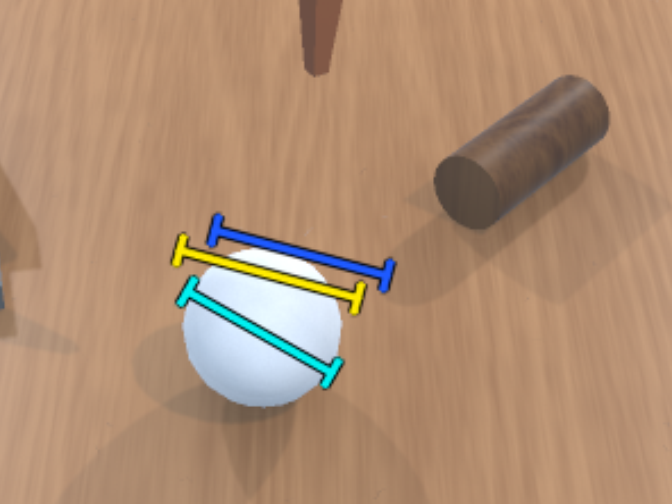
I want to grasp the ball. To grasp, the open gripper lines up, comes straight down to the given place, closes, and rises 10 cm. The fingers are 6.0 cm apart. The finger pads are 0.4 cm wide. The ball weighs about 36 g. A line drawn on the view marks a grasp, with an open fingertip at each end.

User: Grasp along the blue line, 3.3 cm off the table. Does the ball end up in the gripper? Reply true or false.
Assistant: false
